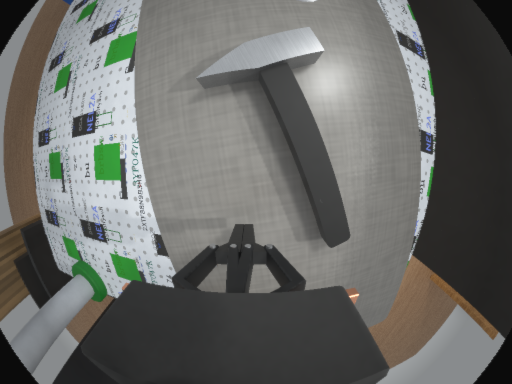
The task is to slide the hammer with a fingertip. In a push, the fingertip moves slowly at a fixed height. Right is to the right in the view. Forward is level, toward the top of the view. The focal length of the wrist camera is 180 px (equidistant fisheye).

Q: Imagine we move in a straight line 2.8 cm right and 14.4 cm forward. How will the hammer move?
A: It slides, and turns counterclockwise by about 20° (seen from above).
